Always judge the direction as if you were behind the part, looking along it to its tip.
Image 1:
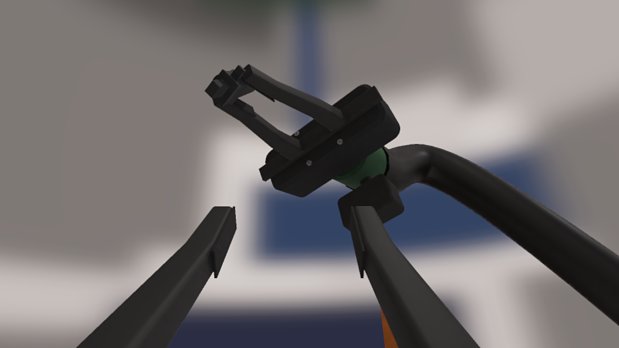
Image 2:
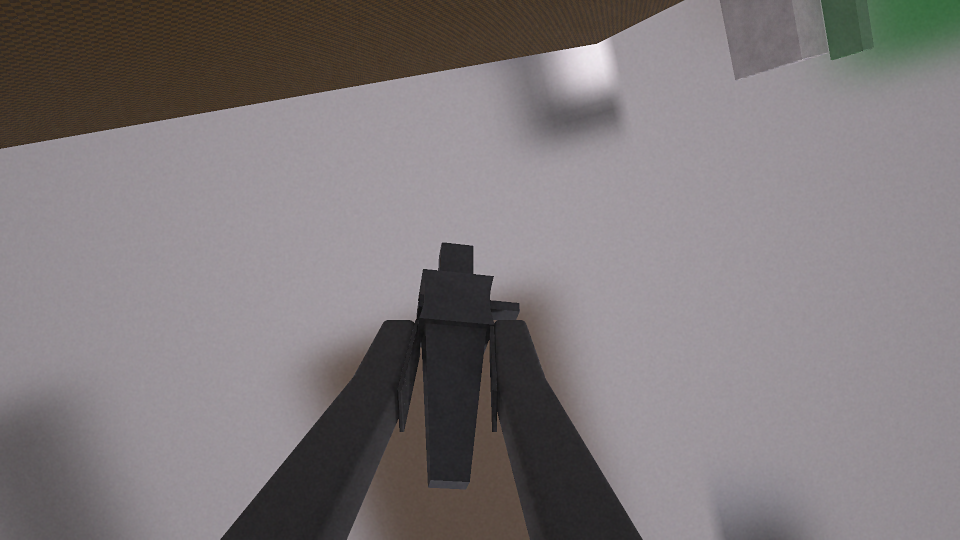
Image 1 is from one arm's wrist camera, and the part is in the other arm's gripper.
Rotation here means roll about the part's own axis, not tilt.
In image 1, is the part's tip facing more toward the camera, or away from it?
toward
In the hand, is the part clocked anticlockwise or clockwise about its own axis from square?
clockwise
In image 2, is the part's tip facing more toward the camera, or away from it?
away
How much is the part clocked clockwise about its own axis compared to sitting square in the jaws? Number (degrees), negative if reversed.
+10
